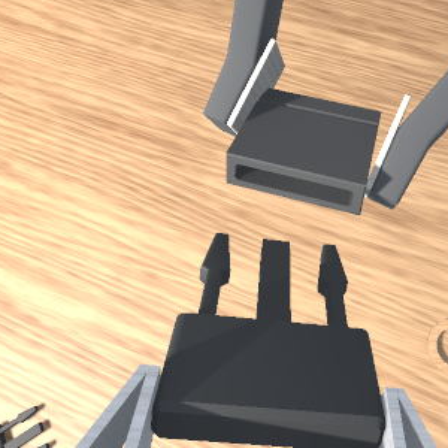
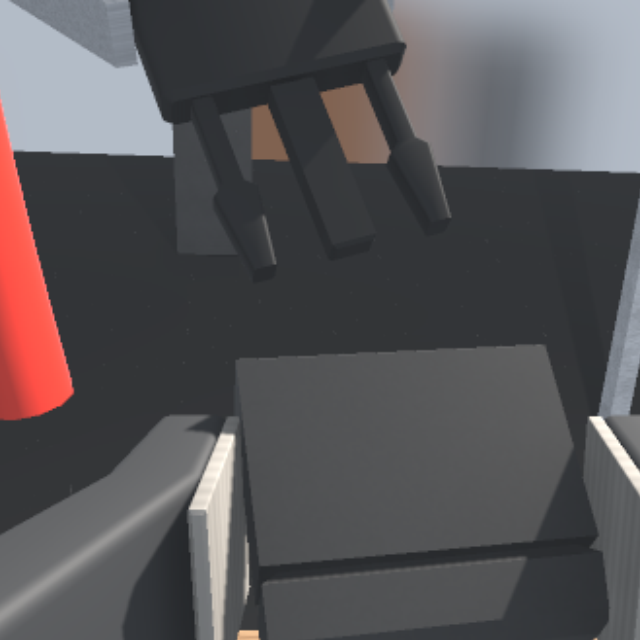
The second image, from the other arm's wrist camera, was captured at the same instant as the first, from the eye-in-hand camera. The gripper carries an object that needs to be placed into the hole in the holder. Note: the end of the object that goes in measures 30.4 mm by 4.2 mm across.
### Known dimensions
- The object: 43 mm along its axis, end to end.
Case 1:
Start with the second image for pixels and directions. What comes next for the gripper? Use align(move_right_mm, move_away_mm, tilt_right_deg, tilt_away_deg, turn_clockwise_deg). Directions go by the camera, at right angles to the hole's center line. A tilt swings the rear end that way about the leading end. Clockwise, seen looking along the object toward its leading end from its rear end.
align(1.3, -0.2, 10, 17, -2)
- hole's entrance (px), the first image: x=292, y=185
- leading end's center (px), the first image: x=275, y=246
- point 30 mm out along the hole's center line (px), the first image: x=256, y=280
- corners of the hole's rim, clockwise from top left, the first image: x=235, y=163, x=354, y=191, x=351, y=207, x=234, y=179
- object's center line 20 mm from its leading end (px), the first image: x=273, y=312
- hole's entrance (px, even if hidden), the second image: x=388, y=375
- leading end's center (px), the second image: x=353, y=249
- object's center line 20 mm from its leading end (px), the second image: x=300, y=118
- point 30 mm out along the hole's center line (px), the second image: x=351, y=189
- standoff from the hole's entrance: 20.0 mm
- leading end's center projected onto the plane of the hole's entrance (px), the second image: x=377, y=378
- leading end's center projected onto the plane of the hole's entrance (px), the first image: x=297, y=187
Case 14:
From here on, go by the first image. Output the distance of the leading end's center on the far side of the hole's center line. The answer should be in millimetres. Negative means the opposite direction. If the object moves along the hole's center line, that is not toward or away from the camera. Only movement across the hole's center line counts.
0.2
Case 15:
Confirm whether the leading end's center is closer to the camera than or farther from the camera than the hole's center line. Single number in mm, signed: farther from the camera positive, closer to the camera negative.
0.2
